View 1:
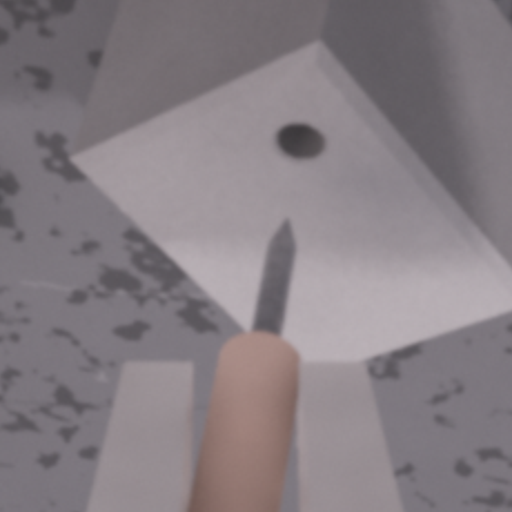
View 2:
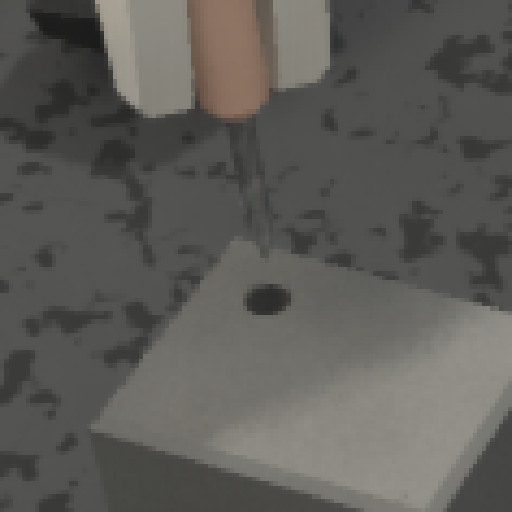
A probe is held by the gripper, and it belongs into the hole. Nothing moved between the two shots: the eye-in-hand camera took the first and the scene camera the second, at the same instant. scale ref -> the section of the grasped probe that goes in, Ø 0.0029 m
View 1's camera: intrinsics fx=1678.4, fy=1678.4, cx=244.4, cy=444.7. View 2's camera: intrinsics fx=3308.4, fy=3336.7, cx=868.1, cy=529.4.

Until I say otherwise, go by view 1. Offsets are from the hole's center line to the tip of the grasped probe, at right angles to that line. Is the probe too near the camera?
No
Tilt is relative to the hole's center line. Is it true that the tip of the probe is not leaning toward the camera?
Yes
